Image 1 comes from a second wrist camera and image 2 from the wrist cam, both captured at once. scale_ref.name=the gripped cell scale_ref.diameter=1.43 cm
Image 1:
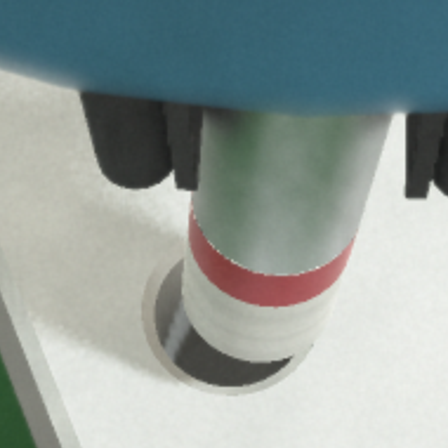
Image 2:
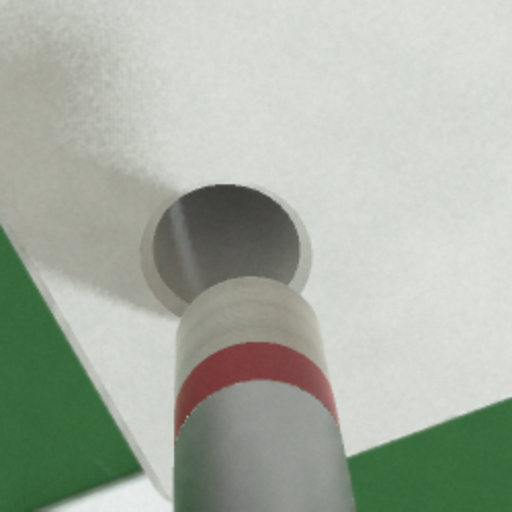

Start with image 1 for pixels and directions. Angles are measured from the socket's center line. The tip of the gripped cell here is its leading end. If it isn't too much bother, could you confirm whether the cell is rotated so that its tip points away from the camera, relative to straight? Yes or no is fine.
No

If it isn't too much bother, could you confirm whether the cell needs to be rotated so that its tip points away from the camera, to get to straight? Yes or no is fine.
Yes

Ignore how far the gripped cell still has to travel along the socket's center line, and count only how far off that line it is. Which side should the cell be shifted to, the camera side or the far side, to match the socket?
The far side, 2.4 mm.

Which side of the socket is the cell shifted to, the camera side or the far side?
The camera side, 2.4 mm.

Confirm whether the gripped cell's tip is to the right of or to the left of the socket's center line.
right

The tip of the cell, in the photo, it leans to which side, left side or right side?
left
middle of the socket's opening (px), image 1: [231, 309]
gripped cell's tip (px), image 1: [258, 292]
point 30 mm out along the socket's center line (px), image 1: [228, 191]
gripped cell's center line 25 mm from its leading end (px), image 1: [285, 160]
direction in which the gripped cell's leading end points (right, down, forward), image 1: [-0.11, 0.46, 0.88]
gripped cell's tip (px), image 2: [248, 342]
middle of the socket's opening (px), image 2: [225, 256]
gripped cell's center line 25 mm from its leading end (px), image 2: [263, 504]
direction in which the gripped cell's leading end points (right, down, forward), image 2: [-0.06, -0.22, 0.97]
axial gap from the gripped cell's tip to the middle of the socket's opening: 11.7 mm
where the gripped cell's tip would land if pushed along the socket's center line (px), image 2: [251, 276]
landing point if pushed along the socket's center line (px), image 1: [257, 331]

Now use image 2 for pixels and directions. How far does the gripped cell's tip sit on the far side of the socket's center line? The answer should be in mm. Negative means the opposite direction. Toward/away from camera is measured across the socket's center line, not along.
2.2

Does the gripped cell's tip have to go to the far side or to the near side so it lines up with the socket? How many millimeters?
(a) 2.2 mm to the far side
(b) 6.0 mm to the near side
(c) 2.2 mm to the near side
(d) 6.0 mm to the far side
c
